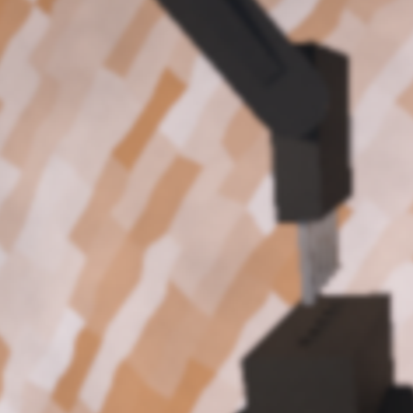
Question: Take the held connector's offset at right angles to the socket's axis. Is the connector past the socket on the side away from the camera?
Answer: No
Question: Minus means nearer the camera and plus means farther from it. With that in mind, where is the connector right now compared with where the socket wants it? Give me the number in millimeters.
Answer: -5.2 mm
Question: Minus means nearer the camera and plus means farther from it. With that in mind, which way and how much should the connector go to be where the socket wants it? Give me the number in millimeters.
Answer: +5.2 mm
